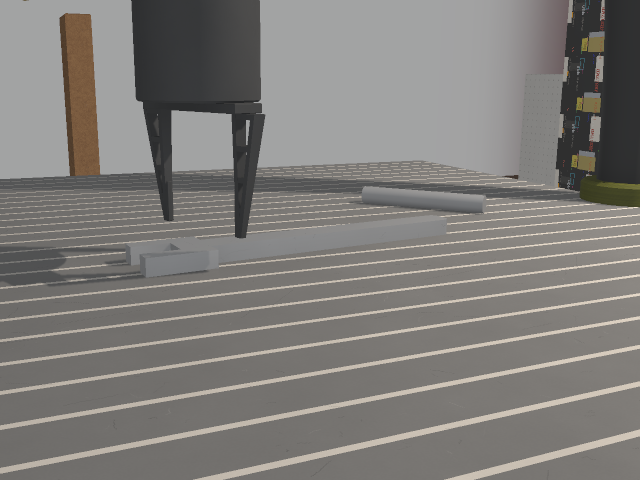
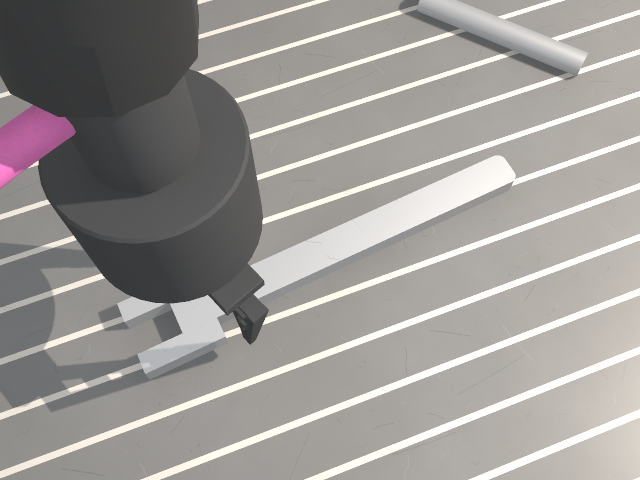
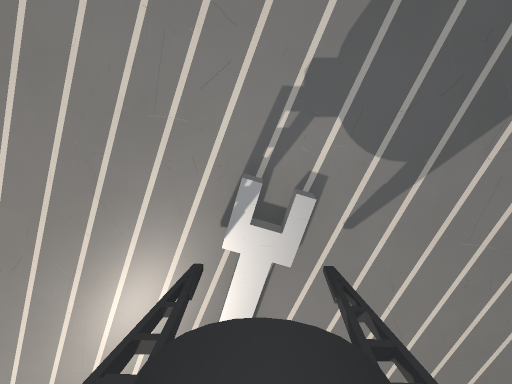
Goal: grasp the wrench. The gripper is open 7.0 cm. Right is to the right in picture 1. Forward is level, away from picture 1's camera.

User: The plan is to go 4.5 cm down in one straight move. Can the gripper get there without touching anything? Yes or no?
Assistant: No
